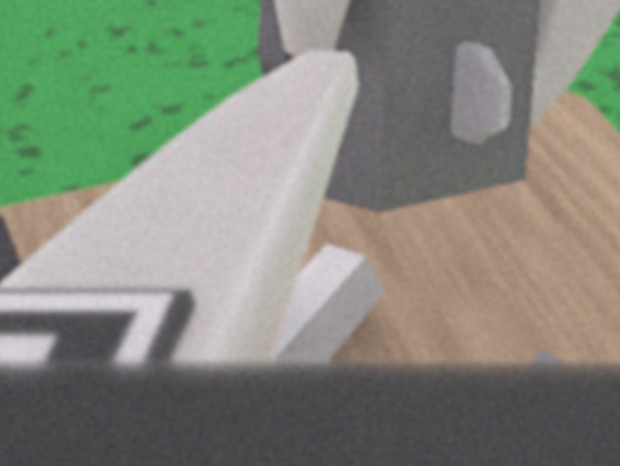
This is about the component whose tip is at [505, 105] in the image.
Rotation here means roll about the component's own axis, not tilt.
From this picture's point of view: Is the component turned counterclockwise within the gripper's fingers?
yes
